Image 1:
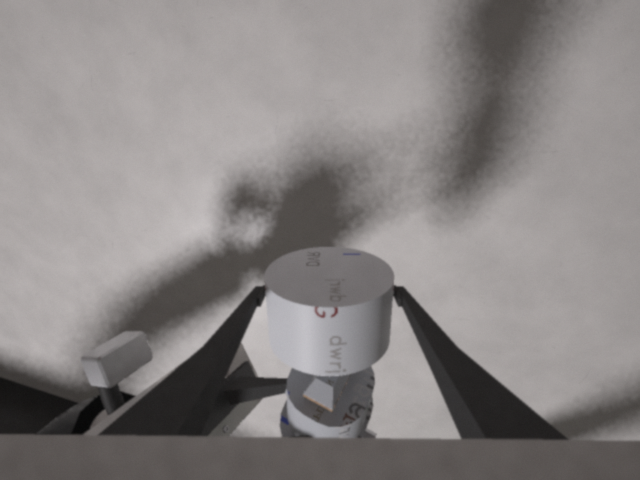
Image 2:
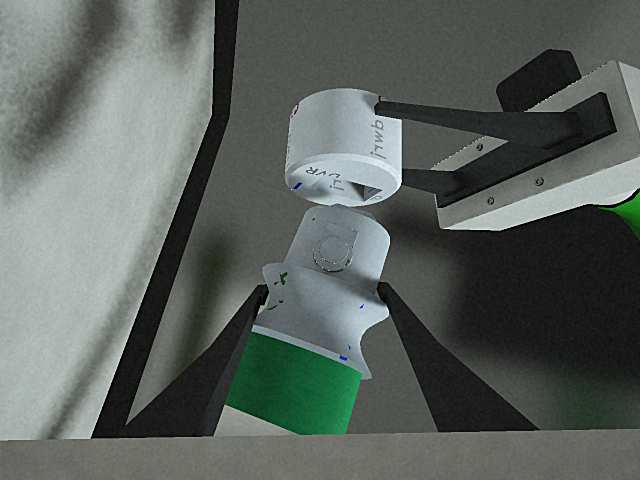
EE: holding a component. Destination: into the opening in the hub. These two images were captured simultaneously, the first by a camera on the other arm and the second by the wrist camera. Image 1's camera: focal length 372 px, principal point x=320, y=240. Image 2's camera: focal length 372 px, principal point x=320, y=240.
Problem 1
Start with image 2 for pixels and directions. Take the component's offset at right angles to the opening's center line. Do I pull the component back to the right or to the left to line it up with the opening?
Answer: left
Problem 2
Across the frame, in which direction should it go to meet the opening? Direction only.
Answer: left
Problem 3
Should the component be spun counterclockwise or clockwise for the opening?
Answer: Clockwise
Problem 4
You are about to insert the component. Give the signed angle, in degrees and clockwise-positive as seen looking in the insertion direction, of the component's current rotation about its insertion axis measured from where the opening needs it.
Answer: -27°
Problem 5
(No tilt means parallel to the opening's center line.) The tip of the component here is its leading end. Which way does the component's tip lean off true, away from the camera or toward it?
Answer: Away
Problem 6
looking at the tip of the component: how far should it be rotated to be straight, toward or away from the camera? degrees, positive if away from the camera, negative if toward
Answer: -13°
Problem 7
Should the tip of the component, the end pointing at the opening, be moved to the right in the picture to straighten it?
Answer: No
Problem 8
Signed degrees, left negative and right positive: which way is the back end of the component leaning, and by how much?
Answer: -15°
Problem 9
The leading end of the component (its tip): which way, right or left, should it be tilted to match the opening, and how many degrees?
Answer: Left, 15°
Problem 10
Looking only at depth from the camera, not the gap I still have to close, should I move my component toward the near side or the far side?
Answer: Toward the near side.
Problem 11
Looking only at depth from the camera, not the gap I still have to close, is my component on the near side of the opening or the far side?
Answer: It's on the far side.
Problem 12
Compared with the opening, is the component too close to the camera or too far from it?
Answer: Too far
